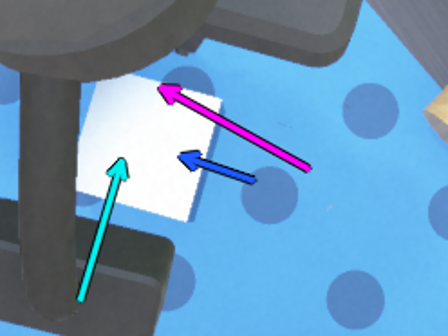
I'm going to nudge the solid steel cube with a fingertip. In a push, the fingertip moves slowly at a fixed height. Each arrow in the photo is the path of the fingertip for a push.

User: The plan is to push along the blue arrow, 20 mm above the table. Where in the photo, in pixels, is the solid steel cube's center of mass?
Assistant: (149, 147)

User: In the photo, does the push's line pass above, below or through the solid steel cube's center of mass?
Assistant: Through it

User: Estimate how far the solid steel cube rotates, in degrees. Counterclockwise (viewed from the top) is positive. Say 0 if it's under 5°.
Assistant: 0
